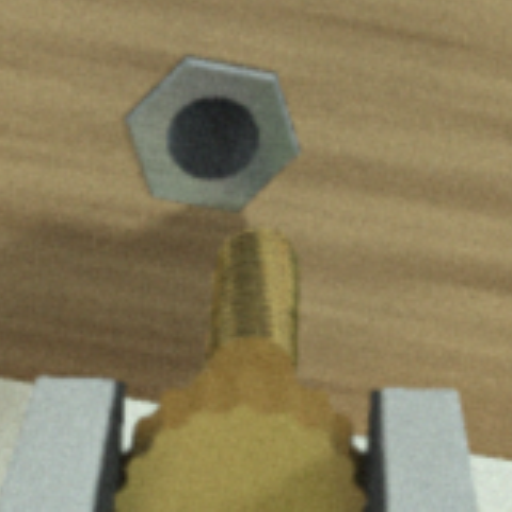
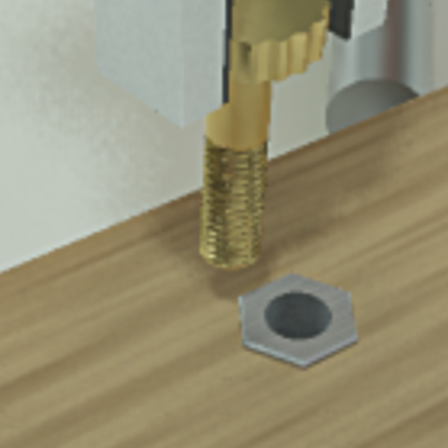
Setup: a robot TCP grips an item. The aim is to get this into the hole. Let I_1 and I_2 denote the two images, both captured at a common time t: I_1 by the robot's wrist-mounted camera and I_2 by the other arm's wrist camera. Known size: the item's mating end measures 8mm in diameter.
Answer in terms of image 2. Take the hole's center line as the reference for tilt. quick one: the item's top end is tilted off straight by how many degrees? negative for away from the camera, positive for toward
-2°
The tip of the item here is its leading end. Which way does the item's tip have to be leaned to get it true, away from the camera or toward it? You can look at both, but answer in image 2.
Away
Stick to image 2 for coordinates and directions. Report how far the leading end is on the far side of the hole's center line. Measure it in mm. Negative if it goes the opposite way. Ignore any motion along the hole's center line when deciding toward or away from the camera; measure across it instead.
2
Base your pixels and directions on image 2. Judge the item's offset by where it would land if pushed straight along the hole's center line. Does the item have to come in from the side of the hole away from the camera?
Yes
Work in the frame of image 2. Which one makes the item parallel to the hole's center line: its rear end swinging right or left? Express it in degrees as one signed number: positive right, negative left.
-2
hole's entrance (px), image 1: (213, 138)
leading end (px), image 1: (257, 263)
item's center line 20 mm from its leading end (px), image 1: (249, 386)
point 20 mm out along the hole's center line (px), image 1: (212, 243)
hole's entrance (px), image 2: (297, 315)
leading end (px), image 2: (230, 250)
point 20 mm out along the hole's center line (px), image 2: (303, 200)
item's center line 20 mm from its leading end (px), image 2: (237, 123)
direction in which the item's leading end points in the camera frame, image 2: [-0.10, 0.73, 0.68]
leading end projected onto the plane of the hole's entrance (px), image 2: (230, 301)
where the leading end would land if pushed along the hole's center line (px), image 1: (255, 214)
